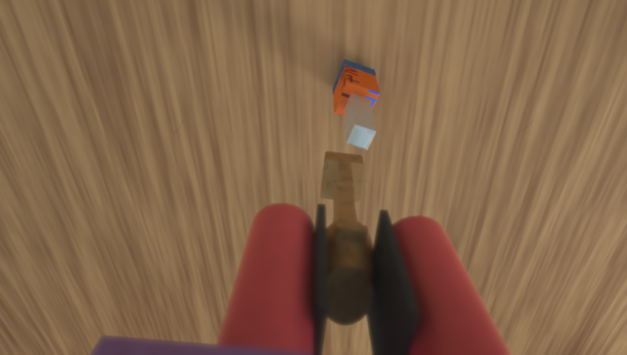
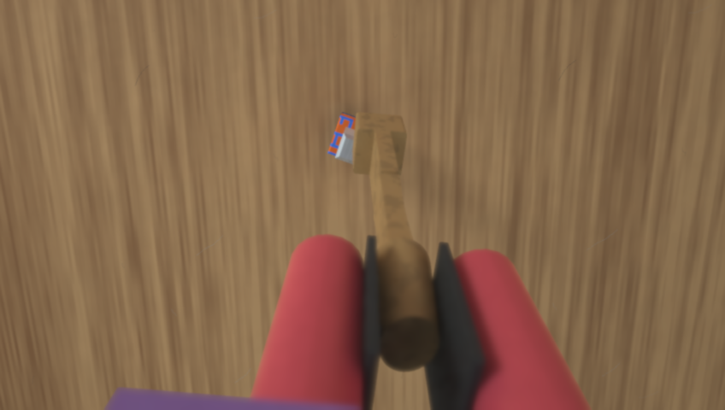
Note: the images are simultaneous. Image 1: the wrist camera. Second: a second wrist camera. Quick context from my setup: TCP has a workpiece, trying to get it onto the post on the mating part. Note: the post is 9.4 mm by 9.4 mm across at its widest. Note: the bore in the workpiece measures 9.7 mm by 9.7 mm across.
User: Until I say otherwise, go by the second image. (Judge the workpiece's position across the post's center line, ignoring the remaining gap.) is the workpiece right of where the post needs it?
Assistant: yes

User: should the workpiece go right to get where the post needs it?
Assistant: no

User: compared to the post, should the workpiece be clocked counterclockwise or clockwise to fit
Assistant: clockwise

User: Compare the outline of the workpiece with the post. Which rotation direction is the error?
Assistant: Counterclockwise

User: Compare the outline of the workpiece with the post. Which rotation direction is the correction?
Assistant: Clockwise

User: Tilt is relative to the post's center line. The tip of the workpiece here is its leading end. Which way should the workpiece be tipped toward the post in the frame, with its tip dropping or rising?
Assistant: dropping

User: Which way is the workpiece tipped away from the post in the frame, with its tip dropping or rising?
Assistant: rising

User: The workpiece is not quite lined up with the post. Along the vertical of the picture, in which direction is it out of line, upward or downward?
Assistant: Upward

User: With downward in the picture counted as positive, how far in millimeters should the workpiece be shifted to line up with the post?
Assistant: +6 mm

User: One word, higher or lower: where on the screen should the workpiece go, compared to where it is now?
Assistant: lower
